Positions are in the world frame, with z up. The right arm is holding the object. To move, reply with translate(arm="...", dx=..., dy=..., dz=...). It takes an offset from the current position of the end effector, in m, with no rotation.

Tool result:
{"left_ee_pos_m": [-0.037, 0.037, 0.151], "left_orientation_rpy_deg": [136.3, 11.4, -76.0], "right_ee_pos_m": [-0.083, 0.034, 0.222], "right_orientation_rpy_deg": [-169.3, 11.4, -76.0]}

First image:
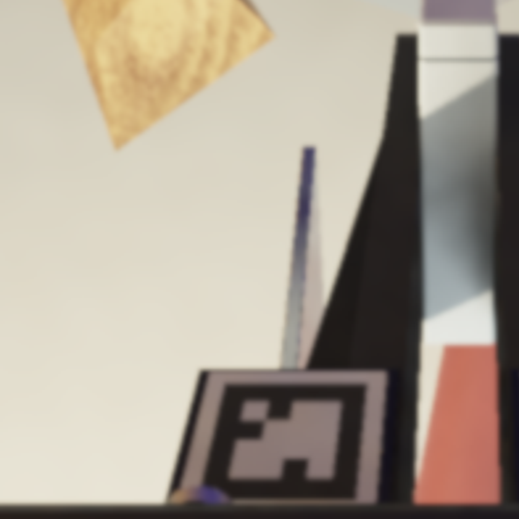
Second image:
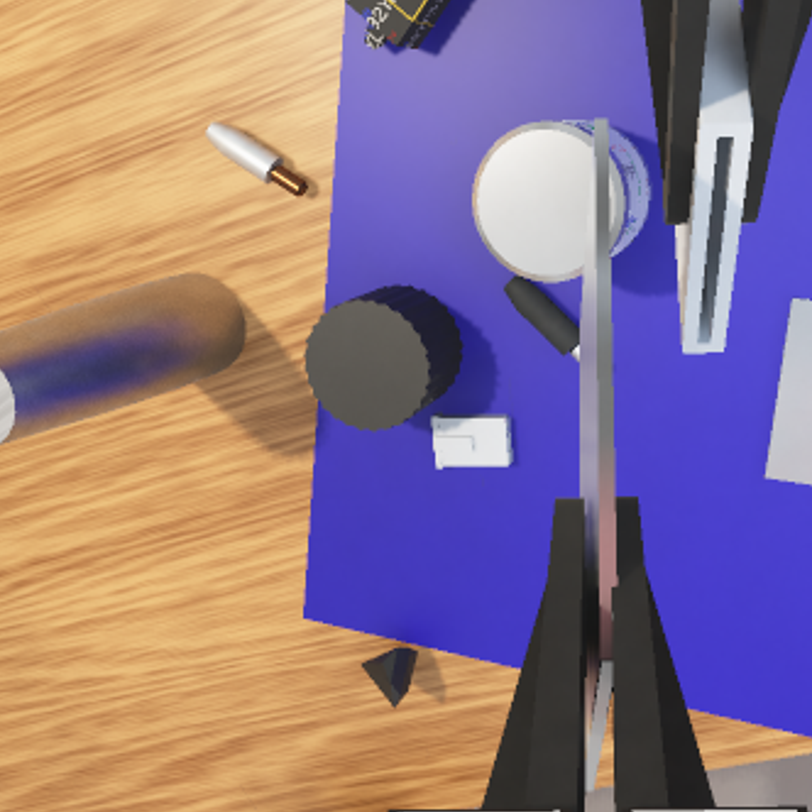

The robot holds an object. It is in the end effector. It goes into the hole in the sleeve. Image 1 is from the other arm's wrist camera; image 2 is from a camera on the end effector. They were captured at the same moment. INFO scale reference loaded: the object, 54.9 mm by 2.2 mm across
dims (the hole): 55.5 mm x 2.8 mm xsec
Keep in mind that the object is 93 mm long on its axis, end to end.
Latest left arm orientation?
[136.3, 11.4, -76.0]

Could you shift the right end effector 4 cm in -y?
translate(arm="right", dx=0.000, dy=-0.040, dz=0.000)
